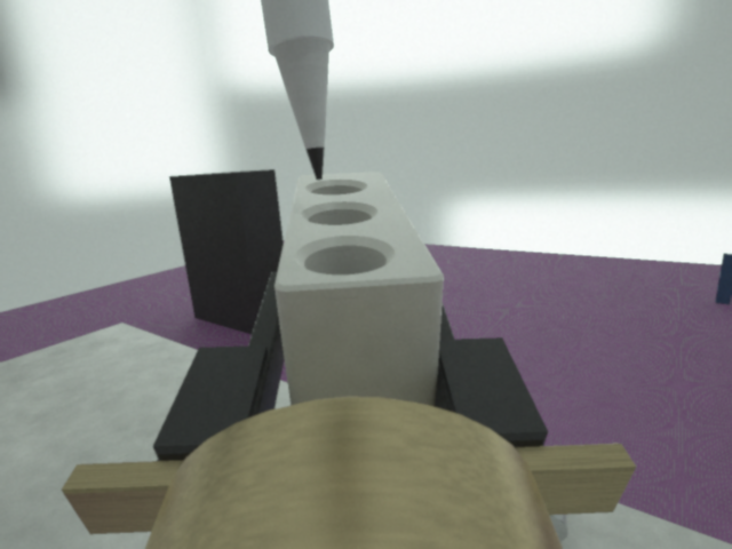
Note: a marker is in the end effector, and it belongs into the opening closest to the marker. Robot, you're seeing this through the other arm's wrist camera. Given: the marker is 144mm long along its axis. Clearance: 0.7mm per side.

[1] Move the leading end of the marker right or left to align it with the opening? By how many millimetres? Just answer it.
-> 5.5 mm right
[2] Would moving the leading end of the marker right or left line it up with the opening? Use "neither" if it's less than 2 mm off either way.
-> right
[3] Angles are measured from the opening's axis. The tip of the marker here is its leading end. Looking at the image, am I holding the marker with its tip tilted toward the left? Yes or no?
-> No
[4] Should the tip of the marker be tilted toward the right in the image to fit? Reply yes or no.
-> no
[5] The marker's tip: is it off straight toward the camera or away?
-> Toward, by 15.4°.
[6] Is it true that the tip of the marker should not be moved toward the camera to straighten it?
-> Yes
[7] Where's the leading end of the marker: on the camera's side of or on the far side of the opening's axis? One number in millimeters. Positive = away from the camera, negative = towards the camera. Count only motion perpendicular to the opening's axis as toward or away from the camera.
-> -1.2
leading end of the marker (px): (319, 179)
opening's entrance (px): (339, 212)
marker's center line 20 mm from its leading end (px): (309, 108)
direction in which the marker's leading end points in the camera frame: [0.12, 0.97, 0.19]
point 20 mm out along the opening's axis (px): (336, 145)
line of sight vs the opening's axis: 72.6°
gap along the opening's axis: 10.6 mm
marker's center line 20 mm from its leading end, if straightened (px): (314, 106)
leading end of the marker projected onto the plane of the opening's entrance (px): (321, 214)
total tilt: 16.0°
